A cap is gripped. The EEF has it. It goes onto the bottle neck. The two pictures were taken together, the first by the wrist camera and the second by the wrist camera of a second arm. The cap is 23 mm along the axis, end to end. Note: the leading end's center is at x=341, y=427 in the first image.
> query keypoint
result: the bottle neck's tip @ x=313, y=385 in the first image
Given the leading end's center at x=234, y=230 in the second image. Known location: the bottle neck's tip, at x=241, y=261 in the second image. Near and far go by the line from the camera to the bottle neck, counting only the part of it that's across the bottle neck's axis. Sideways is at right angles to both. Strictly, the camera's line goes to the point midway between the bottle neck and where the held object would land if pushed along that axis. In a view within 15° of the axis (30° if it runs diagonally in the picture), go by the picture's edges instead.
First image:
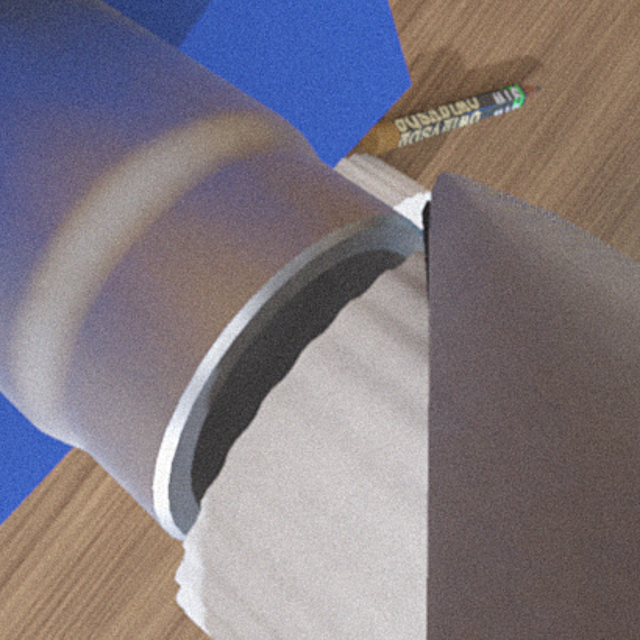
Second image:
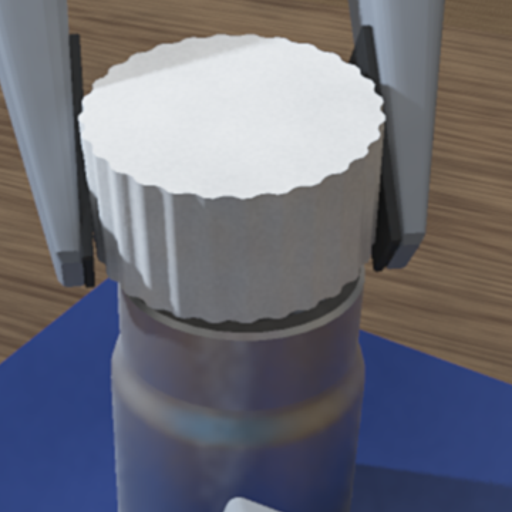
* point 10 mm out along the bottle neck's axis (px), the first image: x=381, y=439
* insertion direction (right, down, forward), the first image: [-0.75, -0.47, 0.47]
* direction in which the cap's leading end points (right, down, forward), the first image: [-0.77, -0.51, 0.38]
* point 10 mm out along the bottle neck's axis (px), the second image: x=243, y=210
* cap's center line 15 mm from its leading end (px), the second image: x=232, y=154
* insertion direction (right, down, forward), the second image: [-0.03, 0.79, 0.61]
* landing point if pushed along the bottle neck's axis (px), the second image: x=233, y=258
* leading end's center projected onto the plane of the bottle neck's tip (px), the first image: x=303, y=396
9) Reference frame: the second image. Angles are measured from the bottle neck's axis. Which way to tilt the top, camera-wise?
Away from the camera.
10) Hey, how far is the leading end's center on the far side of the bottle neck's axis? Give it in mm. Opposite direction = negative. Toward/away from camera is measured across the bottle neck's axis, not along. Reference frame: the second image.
+0.8
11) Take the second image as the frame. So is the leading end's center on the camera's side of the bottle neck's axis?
no
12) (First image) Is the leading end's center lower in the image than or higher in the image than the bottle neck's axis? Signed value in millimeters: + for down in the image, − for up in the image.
+1.6
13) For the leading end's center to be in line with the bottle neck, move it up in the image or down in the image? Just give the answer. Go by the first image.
up
